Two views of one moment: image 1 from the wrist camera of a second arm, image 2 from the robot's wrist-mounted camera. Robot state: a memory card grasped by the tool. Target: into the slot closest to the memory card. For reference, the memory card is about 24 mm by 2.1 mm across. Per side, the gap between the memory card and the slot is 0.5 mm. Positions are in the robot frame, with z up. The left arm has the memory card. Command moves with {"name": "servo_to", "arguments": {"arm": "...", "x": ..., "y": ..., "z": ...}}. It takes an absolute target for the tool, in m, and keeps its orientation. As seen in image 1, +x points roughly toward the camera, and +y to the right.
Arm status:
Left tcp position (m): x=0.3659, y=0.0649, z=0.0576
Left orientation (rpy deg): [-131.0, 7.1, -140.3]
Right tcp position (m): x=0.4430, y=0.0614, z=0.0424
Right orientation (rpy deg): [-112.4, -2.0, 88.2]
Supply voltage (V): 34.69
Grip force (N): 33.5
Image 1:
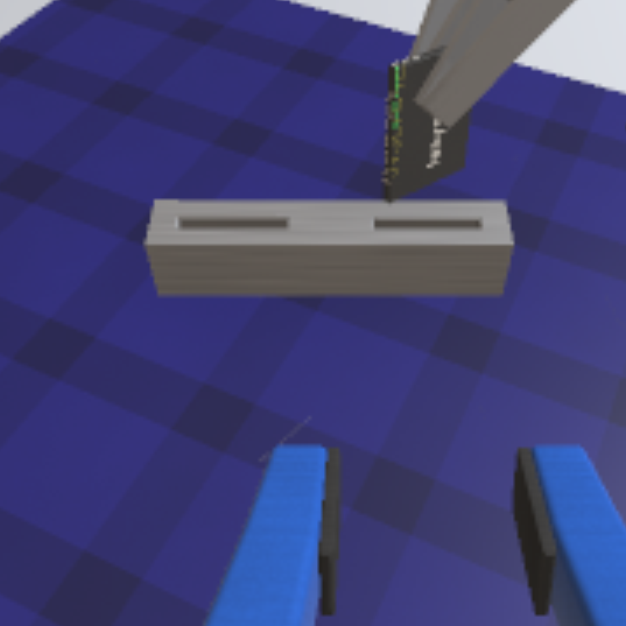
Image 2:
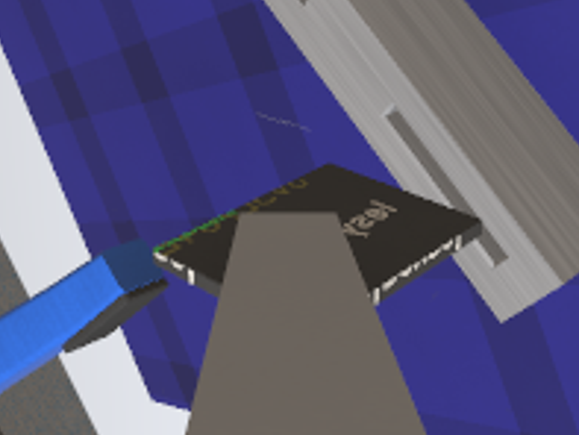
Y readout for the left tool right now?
0.0649 m

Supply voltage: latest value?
34.69 V

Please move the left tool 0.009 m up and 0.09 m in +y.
{"name": "servo_to", "arguments": {"arm": "left", "x": 0.3659, "y": 0.1549, "z": 0.0666}}

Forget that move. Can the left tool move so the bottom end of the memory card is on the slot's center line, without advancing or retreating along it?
{"name": "servo_to", "arguments": {"arm": "left", "x": 0.3690, "y": 0.0659, "z": 0.0576}}
